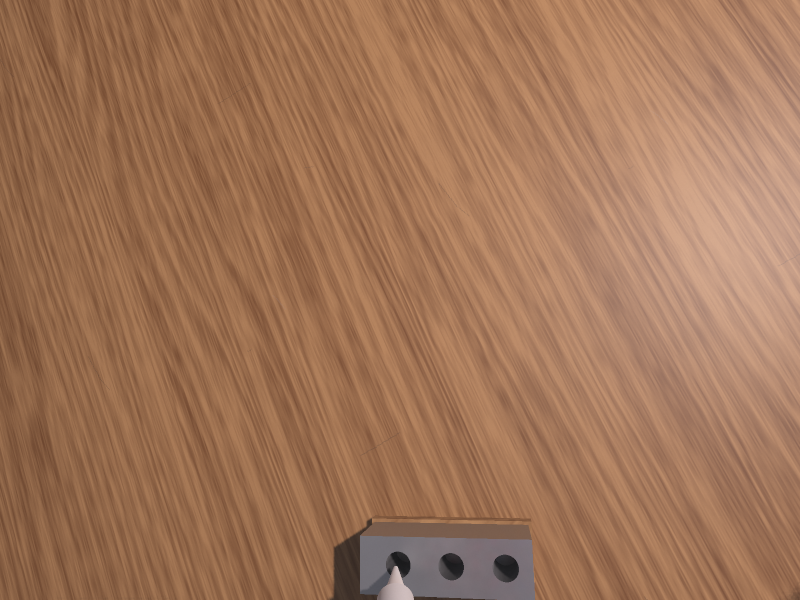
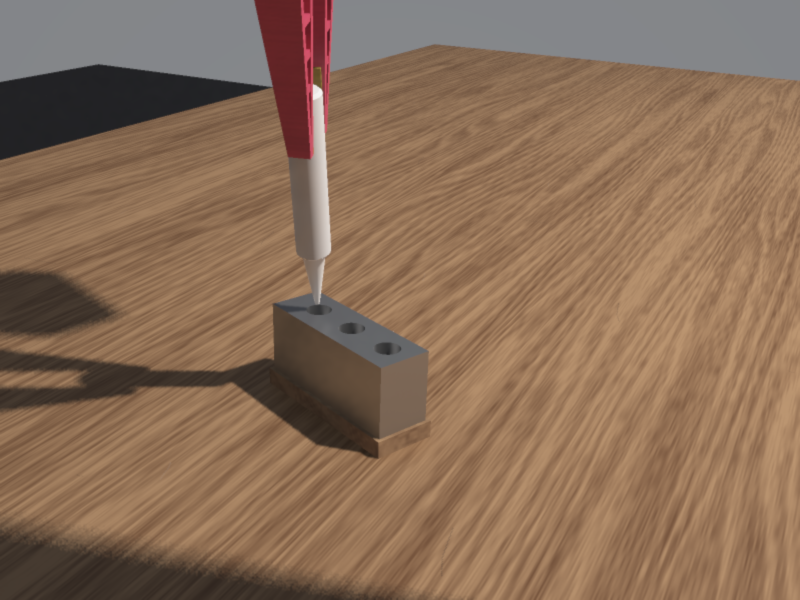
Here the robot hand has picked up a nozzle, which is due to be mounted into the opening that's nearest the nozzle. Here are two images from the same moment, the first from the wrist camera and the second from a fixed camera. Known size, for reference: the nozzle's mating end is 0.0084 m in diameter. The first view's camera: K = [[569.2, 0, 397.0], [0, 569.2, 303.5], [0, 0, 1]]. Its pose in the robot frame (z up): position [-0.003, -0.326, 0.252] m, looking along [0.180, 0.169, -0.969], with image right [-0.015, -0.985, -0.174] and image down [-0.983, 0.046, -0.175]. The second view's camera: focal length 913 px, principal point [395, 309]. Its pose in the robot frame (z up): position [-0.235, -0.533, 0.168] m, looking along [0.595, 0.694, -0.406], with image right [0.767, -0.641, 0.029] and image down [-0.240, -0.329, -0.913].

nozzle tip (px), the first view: [395, 568]
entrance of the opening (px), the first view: [398, 564]
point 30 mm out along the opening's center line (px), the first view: [381, 590]
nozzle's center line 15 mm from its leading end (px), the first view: [395, 588]
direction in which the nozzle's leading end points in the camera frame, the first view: [0.00, 0.00, 1.00]
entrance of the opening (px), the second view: [319, 309]
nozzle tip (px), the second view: [317, 303]
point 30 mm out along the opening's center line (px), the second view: [318, 231]
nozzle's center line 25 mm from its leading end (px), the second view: [313, 245]
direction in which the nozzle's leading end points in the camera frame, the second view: [0.00, 0.79, 0.62]
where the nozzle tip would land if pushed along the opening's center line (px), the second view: [317, 309]
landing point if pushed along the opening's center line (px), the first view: [396, 566]
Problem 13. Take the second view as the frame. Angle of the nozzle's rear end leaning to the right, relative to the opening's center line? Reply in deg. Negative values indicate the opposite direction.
-2.8
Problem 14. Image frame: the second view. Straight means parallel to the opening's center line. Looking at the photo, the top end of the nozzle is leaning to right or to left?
left
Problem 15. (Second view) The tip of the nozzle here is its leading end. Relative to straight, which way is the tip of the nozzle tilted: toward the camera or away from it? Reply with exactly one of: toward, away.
away
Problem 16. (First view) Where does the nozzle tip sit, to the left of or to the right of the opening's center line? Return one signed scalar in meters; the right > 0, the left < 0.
0.000
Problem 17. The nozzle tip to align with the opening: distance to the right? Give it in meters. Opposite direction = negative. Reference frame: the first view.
0.000
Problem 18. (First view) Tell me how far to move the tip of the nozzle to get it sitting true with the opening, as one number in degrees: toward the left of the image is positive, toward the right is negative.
-9.9°
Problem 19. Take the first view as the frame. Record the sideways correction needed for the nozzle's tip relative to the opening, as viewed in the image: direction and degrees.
Right, 9.9°
